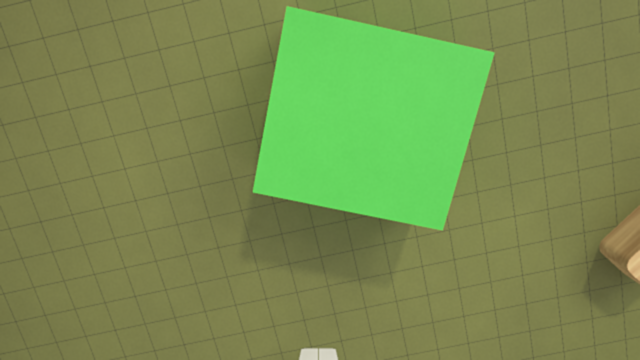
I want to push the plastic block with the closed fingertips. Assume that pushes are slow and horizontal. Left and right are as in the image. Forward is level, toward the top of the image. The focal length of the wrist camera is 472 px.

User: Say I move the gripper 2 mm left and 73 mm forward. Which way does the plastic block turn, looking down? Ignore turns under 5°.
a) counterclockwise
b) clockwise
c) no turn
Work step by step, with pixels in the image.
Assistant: The push goes from (318, 357) to (312, 133).
In the image, it goes mostly up.
The center of mass is at (363, 117).
The push's line passes left of the center of mass.
Pushing up, left of the center of mass, turns it clockwise.
Answer: b
